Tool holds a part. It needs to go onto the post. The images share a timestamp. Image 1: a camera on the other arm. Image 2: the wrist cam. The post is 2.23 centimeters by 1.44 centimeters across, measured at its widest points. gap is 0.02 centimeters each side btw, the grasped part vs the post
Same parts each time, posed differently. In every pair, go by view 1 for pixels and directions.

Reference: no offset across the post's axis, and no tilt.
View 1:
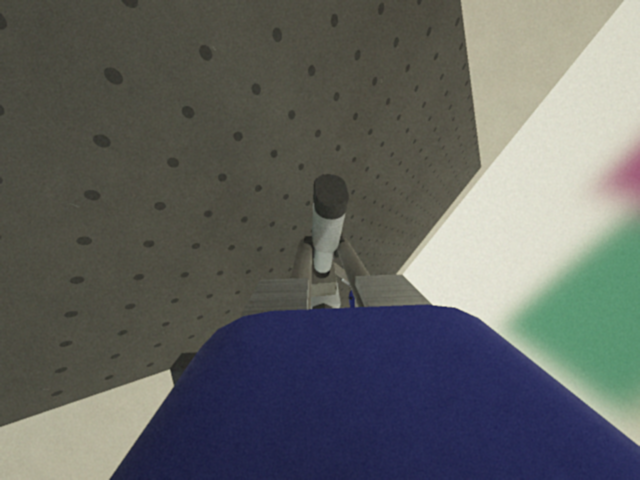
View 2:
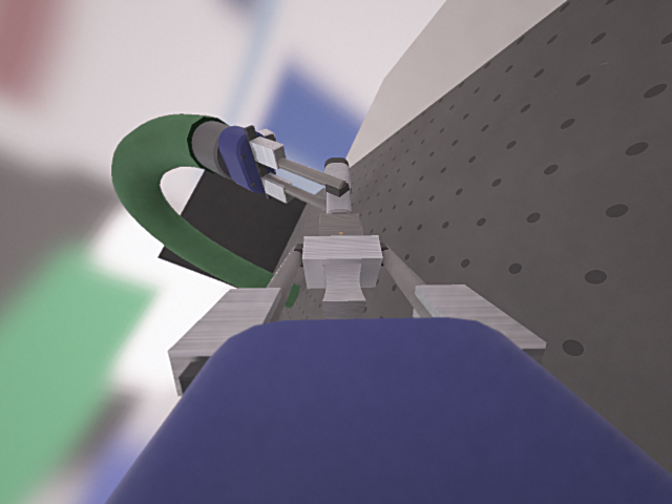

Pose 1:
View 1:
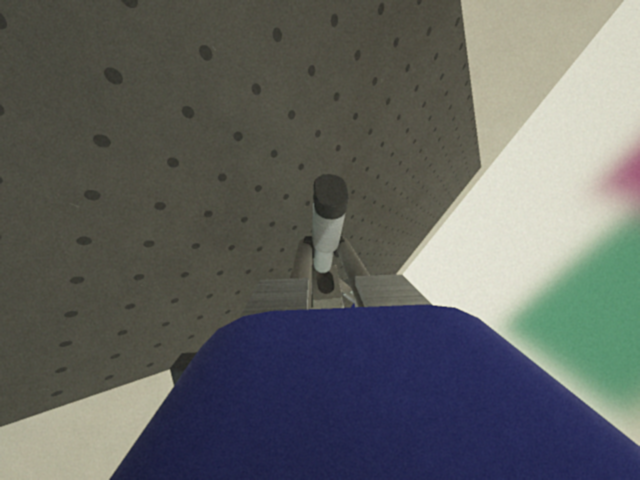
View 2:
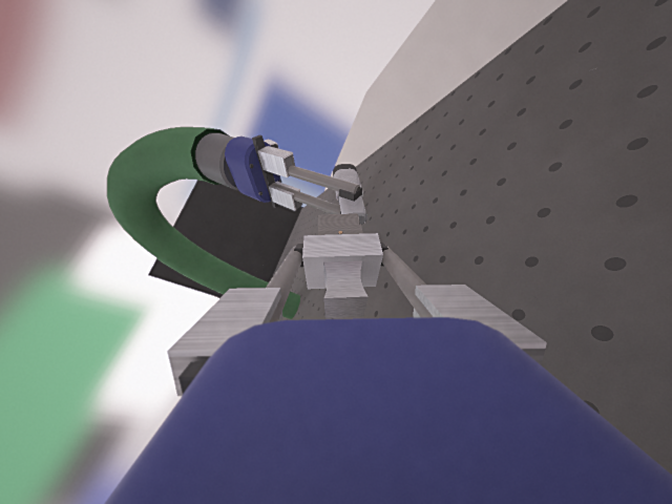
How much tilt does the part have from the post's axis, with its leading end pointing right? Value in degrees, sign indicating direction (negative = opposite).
-1.2
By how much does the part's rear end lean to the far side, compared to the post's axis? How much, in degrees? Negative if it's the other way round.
-1.9
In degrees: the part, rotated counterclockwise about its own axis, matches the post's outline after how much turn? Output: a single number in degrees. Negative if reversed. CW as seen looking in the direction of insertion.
0.0
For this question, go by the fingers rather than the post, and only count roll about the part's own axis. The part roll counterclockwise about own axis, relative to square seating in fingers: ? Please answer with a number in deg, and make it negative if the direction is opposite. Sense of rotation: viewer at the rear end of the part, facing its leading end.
0.1
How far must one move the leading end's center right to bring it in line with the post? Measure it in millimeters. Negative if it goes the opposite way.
-5.6
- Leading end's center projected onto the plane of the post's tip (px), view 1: [326, 278]

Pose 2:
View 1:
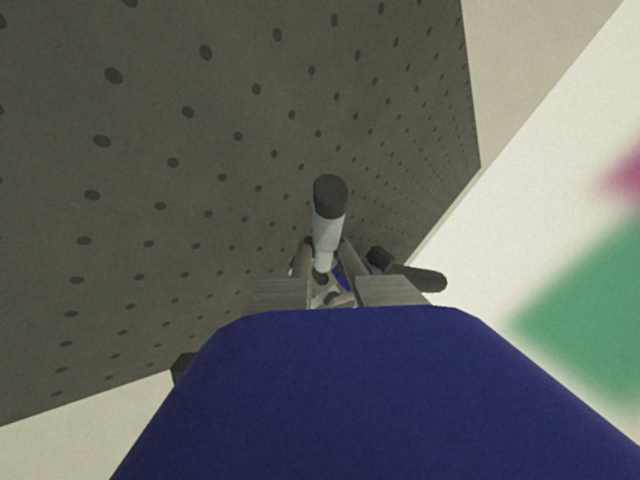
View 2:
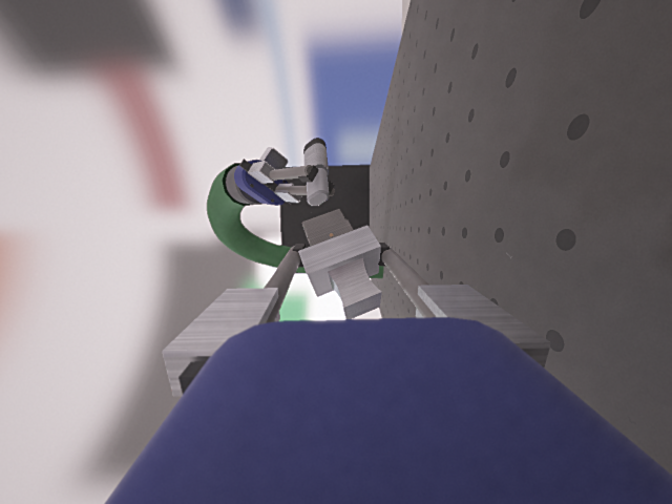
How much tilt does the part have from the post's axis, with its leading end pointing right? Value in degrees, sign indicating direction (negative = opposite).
9.8
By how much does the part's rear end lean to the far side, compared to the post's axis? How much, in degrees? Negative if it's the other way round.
12.6
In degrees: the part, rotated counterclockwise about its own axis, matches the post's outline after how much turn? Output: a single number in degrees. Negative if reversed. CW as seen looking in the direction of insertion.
29.2
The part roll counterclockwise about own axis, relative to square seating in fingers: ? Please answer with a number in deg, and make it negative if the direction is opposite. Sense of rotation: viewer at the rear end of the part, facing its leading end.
7.2
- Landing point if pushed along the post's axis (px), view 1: [322, 258]

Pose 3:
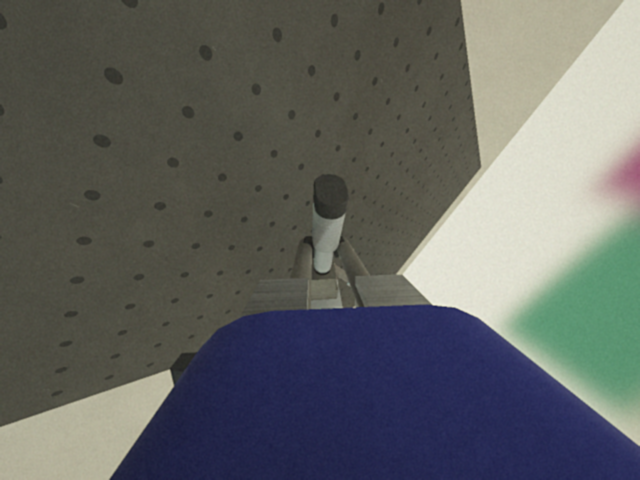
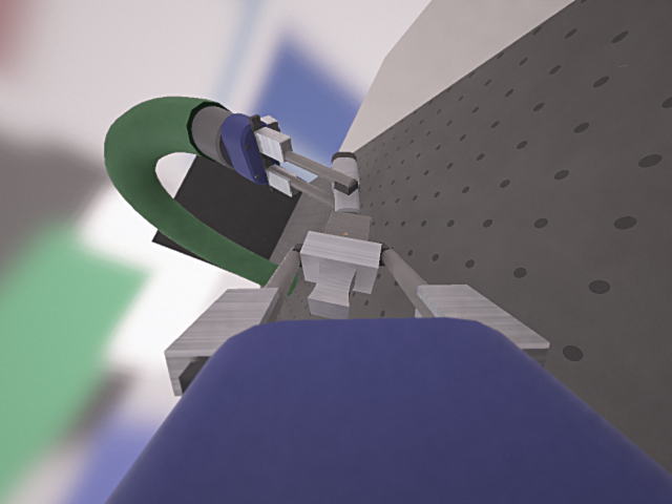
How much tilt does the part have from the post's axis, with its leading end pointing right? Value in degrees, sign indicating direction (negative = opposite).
-3.4
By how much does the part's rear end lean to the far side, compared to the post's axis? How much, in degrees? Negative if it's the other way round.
-13.6
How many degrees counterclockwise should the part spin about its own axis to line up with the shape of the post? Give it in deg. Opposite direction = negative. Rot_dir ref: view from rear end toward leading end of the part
-1.7
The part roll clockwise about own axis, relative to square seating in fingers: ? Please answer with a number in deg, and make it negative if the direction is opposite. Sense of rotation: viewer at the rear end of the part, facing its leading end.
0.1
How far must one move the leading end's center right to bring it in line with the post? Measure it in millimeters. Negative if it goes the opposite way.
-0.1
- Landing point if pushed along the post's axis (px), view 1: [322, 260]
